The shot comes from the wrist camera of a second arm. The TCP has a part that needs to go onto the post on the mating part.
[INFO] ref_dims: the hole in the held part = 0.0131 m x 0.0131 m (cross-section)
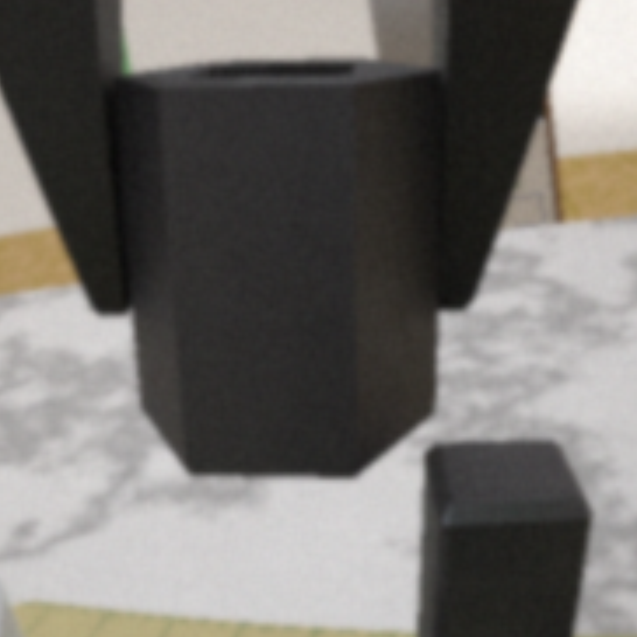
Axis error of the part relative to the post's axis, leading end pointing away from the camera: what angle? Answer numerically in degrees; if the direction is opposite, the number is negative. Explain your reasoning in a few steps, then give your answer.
Leading end at (286, 414)
30 mm back along its center line: (275, 89)
If it were straight, that would be at (275, 89)
The difference has a component of 0.0 px away from the camera
At about 1.95 px/mm, that's 0.0 / 1.95 = 0.0 mm
Its tail end leans asin(0.0 / 30) = 0° that way
Answer: 0
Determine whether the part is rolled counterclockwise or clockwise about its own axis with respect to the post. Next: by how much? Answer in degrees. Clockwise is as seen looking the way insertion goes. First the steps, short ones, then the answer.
Across its leading end, its midline runs from (149, 411) to (426, 415)
Matched to the post, that would run from (147, 415) to (425, 411)
So it's rolled about 4° clockwise
Answer: 4° clockwise
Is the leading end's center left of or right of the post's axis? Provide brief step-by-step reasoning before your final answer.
Leading end at (286, 414), post at (505, 468)
Gap along the axis ≈ 0.1 mm
Pushed straight on, it lands at (286, 415)
Its miss has a component of 221.0 px left
Scale that way ≈ 11.31 px/mm
Offset = 221.0 / 11.31 = 19.5 mm
Answer: left
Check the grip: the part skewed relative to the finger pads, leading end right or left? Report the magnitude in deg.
0°
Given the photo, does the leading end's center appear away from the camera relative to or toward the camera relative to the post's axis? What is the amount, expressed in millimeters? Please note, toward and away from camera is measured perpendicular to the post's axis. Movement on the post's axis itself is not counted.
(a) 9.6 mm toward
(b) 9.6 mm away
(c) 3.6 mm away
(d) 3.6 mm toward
b
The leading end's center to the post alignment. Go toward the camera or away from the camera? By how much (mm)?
9.6 mm toward
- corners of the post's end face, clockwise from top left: (436, 441), (552, 437), (582, 498), (451, 504)
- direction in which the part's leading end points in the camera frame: [0.02, 0.94, 0.35]
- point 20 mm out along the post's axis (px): (520, 237)
